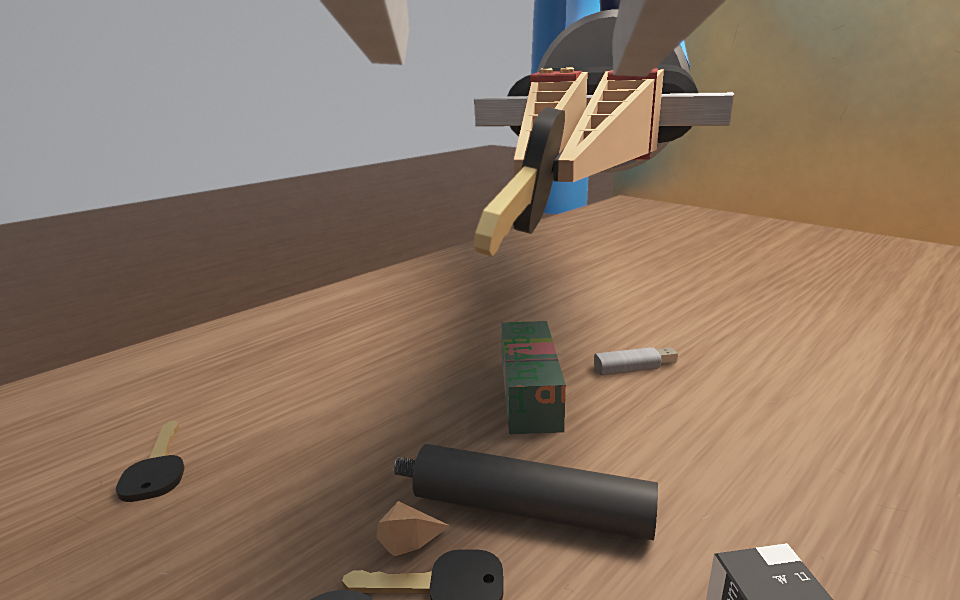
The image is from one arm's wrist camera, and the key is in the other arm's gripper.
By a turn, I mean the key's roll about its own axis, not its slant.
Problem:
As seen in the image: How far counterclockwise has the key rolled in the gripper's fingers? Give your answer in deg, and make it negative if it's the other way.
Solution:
-11.6

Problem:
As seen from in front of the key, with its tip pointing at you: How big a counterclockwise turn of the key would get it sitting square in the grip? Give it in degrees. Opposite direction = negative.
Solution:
+11.6

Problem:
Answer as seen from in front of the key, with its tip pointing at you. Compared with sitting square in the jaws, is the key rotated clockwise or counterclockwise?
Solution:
Clockwise

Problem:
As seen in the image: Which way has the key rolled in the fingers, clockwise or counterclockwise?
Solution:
Clockwise
